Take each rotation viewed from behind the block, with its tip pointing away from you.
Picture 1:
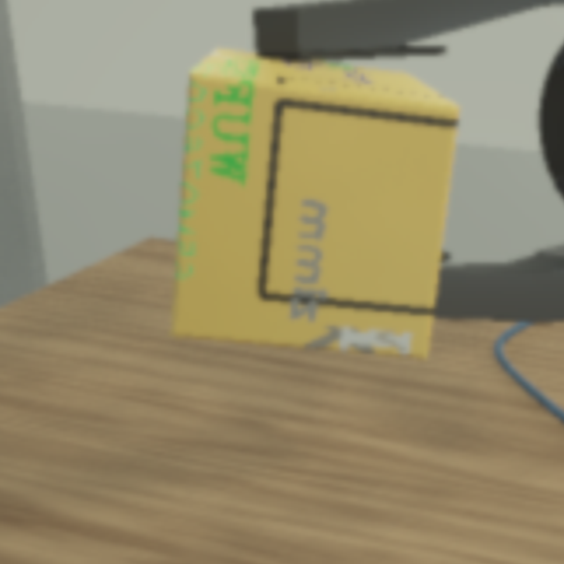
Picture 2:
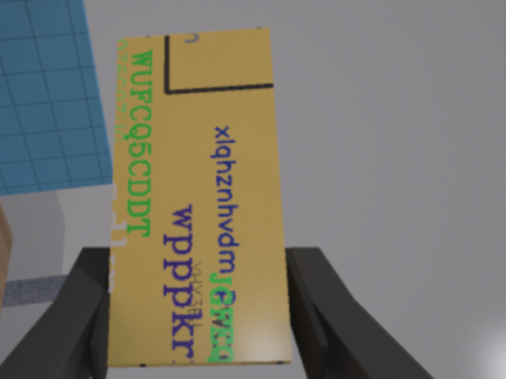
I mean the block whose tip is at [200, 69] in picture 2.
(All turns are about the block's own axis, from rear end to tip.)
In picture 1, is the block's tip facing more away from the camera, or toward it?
Toward
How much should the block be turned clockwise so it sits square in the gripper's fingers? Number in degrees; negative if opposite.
+8.5
